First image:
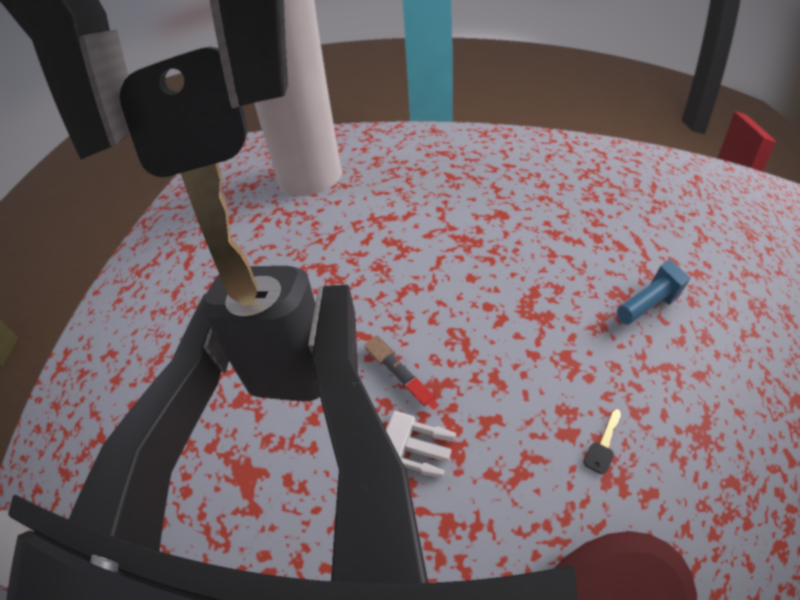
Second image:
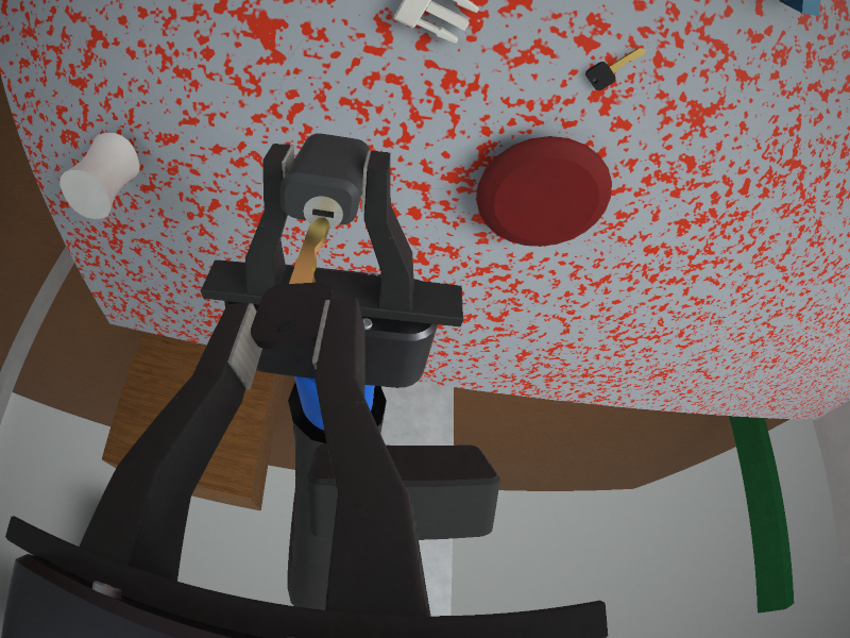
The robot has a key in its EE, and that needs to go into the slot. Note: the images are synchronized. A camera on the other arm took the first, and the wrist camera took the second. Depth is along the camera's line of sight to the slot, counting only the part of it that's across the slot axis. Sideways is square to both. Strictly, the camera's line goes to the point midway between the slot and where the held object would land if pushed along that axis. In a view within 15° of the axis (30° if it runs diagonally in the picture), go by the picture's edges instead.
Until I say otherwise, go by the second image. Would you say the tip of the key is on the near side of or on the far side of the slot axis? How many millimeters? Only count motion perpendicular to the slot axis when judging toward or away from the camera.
2.3 mm to the far side
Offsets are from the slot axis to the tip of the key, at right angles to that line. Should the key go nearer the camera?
Yes
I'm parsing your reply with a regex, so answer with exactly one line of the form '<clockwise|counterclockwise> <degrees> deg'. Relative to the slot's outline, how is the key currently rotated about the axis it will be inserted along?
counterclockwise 16 deg
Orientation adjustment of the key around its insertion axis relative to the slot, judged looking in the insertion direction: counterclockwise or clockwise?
clockwise
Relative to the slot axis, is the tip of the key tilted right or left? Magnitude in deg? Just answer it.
0°
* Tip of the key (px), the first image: (248, 302)
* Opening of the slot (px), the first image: (252, 294)
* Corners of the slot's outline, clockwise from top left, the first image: (241, 291), (268, 291), (265, 298), (237, 298)
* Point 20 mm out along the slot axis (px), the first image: (221, 211)
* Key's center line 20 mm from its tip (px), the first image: (215, 217)
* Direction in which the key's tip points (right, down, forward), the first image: [0.07, 0.73, 0.68]
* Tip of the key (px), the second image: (322, 219)
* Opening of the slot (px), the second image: (323, 213)
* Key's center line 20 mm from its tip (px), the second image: (308, 262)
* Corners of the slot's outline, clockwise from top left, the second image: (312, 208), (334, 211), (333, 218), (312, 214)
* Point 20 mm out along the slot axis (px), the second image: (308, 255)
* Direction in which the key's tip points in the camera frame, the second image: [0.01, -0.75, 0.67]
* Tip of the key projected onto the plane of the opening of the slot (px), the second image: (322, 219)
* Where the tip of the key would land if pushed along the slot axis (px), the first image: (248, 302)
